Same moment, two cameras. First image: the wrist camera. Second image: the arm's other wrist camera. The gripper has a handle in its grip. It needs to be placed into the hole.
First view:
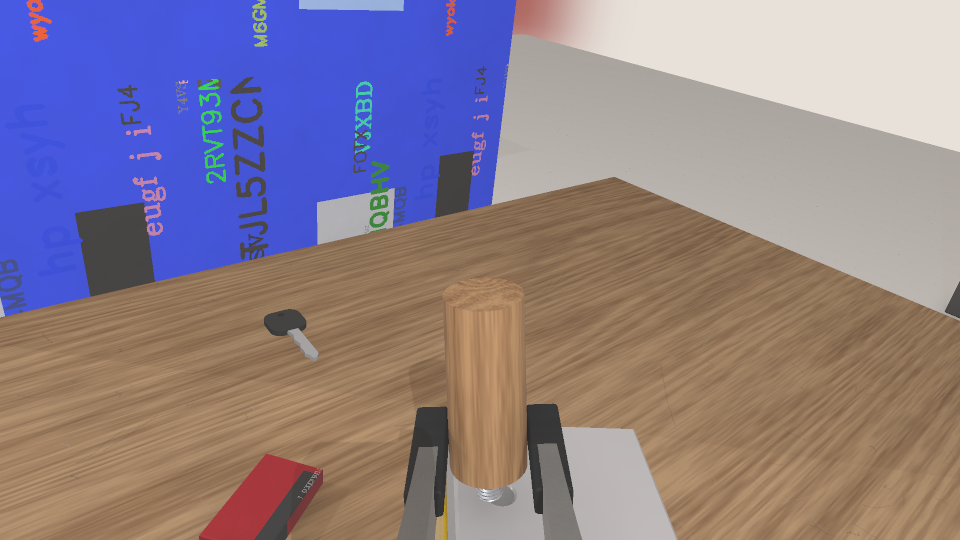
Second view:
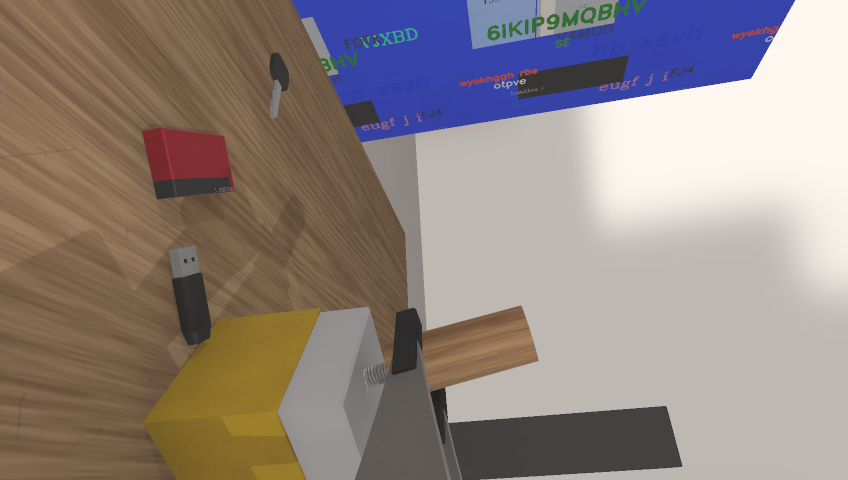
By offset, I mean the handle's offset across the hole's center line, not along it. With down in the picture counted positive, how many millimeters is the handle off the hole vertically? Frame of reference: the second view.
-1.5 mm
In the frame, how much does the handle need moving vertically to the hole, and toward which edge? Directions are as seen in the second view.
1.5 mm, toward the bottom edge
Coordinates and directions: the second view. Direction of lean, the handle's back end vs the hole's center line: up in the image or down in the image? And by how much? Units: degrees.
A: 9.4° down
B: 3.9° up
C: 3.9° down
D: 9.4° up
D
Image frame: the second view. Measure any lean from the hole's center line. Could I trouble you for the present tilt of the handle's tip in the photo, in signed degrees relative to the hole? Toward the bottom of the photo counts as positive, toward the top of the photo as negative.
+9.4°
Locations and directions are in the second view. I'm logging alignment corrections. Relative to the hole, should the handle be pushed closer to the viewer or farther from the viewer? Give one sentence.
It should be pushed farther from the viewer.
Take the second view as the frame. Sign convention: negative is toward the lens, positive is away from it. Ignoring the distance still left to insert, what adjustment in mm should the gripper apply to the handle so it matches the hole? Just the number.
4.0
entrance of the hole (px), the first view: x=500, y=493
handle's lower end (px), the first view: x=489, y=493
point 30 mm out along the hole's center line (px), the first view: x=513, y=417
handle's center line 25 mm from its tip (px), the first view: x=487, y=424
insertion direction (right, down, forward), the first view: [-0.11, 0.88, 0.45]
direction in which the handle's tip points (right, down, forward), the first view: [0.02, 0.93, 0.37]
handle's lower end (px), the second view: x=366, y=377
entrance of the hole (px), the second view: x=364, y=381
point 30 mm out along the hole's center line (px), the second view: x=438, y=374
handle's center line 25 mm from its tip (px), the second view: x=426, y=361
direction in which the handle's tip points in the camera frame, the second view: [-0.95, 0.29, 0.10]
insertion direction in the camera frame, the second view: [-0.98, 0.13, 0.14]
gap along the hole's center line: 1.9 mm
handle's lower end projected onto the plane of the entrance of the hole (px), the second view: x=361, y=378
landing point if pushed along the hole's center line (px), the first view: x=489, y=498
